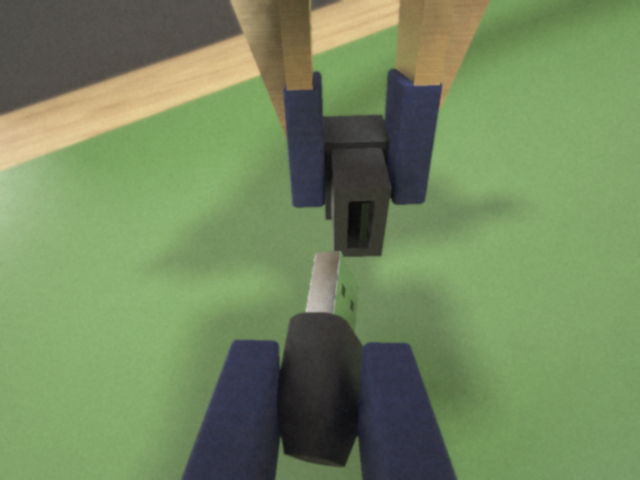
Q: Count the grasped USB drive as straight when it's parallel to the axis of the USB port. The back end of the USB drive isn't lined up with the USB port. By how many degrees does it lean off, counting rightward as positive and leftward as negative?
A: -9°

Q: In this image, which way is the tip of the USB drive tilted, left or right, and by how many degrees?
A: Right, 9 degrees

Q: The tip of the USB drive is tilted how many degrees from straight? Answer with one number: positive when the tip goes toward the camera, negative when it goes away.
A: +8°

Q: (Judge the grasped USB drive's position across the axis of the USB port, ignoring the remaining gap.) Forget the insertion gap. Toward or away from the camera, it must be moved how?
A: Toward the camera

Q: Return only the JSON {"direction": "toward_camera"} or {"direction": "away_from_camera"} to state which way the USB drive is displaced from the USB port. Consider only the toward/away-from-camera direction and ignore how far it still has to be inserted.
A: {"direction": "away_from_camera"}

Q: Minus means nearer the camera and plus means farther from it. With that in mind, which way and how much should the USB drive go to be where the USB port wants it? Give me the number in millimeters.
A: -2.0 mm

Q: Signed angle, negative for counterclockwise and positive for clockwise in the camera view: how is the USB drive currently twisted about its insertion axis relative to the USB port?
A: -17°

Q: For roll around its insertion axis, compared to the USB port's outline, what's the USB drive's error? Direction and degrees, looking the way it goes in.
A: Counterclockwise 17°

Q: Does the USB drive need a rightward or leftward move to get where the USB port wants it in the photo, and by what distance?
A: Rightward, 4.7 mm

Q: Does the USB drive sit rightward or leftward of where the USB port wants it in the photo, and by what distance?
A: Leftward, 4.7 mm

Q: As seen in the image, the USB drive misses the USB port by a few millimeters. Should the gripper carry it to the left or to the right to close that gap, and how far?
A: To the right, 4.7 mm

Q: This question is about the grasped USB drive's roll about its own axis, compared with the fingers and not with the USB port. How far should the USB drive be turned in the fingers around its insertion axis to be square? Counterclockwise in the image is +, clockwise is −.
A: -20°

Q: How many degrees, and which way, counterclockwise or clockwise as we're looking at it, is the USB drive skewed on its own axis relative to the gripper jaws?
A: 20 degrees counterclockwise

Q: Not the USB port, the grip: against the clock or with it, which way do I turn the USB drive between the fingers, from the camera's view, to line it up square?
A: with
